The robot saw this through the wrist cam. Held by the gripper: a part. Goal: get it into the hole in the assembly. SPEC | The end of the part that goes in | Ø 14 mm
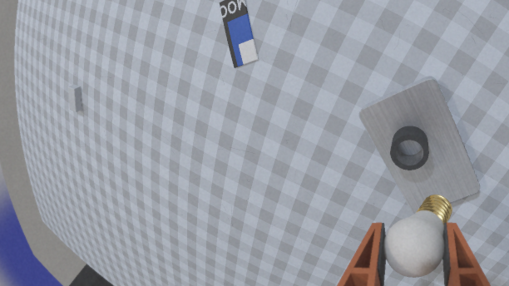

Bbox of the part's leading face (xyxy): [424, 194, 452, 219]
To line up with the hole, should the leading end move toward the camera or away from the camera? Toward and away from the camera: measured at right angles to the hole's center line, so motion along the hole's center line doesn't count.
Toward
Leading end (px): (438, 207)
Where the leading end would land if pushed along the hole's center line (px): (434, 171)
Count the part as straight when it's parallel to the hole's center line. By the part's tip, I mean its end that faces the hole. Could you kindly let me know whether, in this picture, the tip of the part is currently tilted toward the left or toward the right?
The tip is tilted toward the right.
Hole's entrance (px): (409, 153)
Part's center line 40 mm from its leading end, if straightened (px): (444, 272)
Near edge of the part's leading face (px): (438, 194)
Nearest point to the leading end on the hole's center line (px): (407, 186)
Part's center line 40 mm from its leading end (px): (402, 266)
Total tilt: 21°
